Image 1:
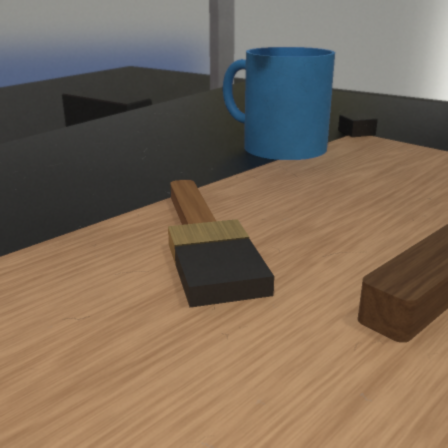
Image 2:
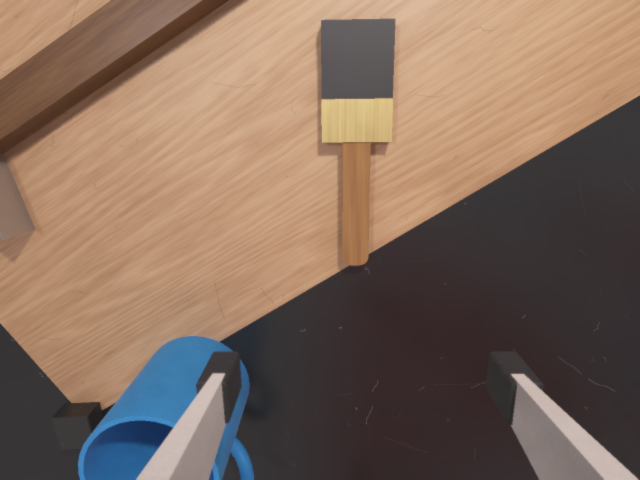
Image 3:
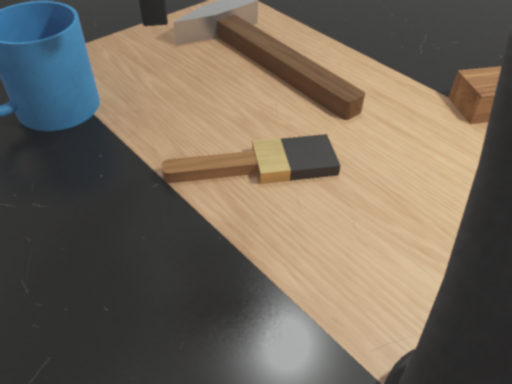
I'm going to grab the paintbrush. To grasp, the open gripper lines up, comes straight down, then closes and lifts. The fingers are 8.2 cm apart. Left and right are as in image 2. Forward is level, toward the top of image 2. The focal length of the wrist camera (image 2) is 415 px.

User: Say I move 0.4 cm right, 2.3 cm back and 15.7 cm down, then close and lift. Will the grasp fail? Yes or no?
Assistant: Yes

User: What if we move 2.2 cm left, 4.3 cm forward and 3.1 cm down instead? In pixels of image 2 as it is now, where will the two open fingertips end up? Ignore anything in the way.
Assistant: (196, 224) and (410, 222)

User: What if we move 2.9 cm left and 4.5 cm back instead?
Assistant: (169, 476) and (394, 478)
